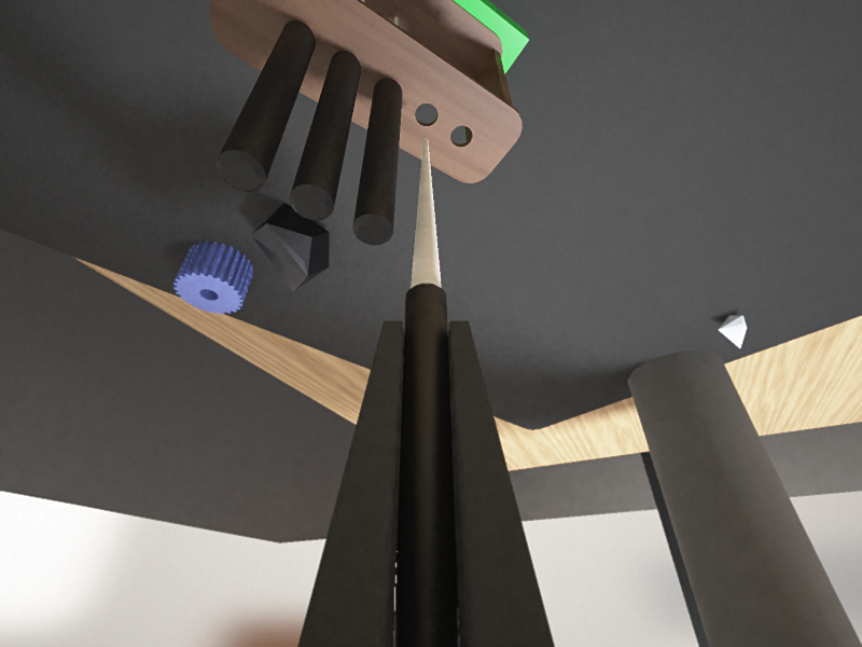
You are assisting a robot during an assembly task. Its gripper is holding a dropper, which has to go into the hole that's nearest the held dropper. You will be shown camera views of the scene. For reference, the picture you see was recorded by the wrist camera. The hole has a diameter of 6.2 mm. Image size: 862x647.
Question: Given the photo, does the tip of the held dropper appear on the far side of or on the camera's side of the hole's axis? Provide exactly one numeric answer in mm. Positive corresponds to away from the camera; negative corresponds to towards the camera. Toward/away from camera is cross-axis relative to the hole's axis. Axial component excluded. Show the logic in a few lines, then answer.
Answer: Leading end at (425,140), hole at (426,115)
Gap along the axis ≈ 13.2 mm
Pushed straight in, it lands at (425,113)
Its miss has a component of 1.9 px towards the camera
Scale that way ≈ 3.73 px/mm
Offset = 1.9 / 3.73 = 0.5 mm
Answer: -0.5
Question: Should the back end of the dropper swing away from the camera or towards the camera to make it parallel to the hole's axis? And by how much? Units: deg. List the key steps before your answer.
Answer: Leading end at (425,140)
50 mm back along its center line: (426,296)
If it were straight, that would be at (425,293)
The difference has a component of 3.0 px away from the camera
At about 3.56 px/mm, that's 3.0 / 3.56 = 0.8 mm
Its back end leans asin(0.8 / 50) = 1° that way, so its leading end points towards the camera
Answer: 1° towards
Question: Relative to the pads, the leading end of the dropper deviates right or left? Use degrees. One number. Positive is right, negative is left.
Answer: 0
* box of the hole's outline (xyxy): [415, 103, 437, 126]
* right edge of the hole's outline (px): (438,115)
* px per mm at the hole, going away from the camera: 3.7
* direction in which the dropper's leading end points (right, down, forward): [0.00, -0.83, 0.56]
